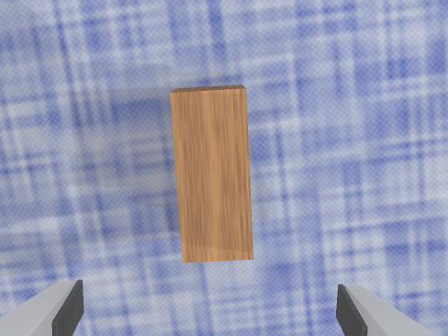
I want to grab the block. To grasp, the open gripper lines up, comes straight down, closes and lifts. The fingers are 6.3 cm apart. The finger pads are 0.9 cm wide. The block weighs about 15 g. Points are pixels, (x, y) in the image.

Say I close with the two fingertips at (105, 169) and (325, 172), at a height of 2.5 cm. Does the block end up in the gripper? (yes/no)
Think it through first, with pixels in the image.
Way in: clear.
Between the pads: nothing. They close 0.3 cm short of it.
Answer: no
